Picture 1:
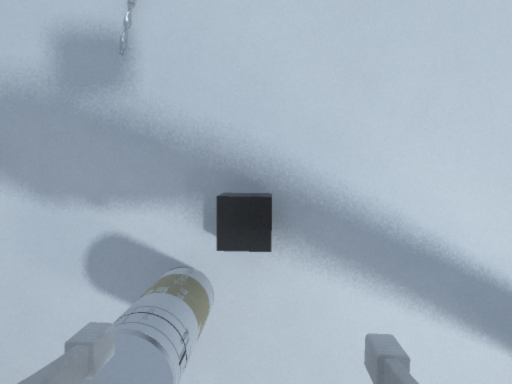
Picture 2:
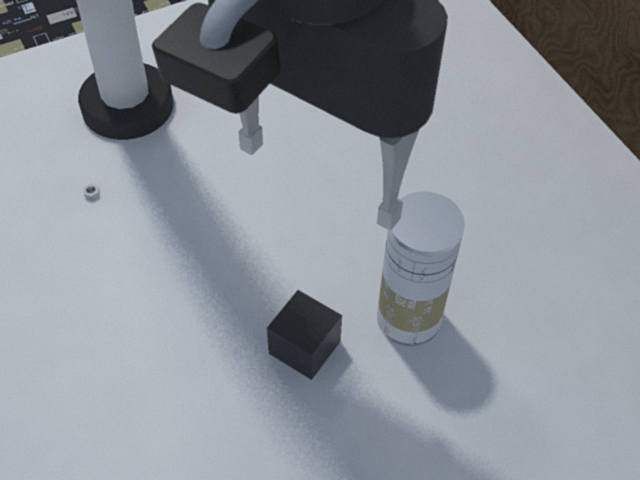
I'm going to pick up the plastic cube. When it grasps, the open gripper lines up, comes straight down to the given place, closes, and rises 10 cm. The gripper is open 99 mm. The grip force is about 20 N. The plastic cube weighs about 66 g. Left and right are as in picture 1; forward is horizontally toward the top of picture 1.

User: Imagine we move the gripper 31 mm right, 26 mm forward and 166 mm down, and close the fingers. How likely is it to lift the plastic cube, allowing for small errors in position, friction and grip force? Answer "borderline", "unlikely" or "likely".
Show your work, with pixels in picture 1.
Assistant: Open fingertips: [233, 219] and [352, 223]
Their height above the table: 10 mm
Way in: a finger hits the plastic cube at [227, 217].
Answer: unlikely

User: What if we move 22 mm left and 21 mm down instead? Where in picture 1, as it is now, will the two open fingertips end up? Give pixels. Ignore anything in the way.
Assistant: [87, 317] and [302, 325]

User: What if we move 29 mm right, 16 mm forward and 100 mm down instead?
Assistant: [221, 247] and [372, 252]

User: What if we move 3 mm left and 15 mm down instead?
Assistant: [122, 323] and [348, 333]
